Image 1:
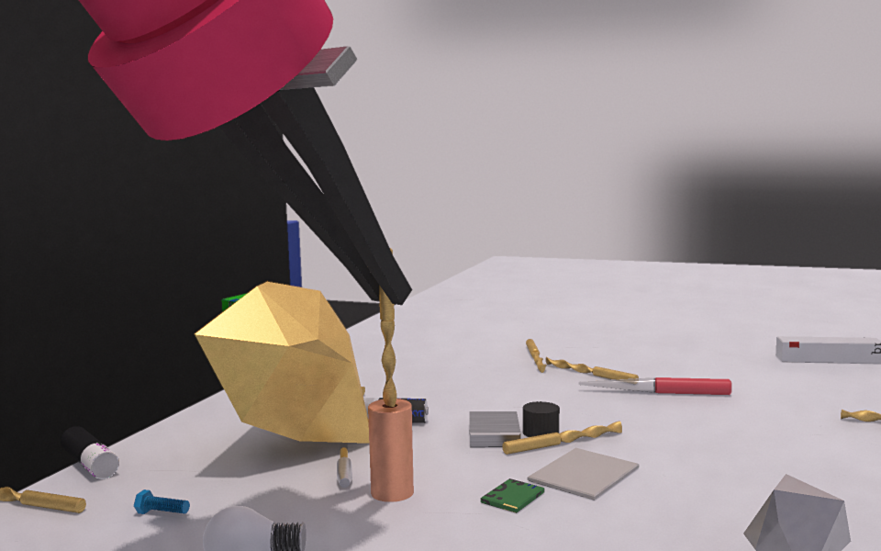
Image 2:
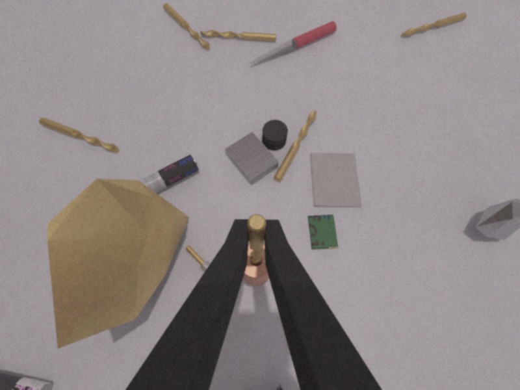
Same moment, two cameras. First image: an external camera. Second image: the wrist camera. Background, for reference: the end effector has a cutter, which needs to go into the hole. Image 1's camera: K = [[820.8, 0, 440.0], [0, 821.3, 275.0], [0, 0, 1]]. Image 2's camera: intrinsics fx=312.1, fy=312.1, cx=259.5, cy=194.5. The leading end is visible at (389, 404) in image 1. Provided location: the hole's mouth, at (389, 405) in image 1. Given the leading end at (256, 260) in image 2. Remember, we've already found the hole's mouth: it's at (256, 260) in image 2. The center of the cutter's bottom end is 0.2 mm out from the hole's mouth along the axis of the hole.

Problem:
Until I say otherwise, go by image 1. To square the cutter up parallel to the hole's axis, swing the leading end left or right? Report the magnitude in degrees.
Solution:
0.0 degrees

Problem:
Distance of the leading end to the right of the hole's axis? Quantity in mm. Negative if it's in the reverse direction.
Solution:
0.1
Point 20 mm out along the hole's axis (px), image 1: (388, 363)
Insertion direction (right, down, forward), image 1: [0.02, 0.99, 0.17]
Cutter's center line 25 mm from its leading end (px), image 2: (256, 250)
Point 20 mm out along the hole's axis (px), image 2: (256, 253)
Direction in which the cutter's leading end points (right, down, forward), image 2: [-0.01, 0.38, 0.92]
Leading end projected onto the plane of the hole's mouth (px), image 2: (256, 260)
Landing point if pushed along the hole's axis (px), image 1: (389, 405)
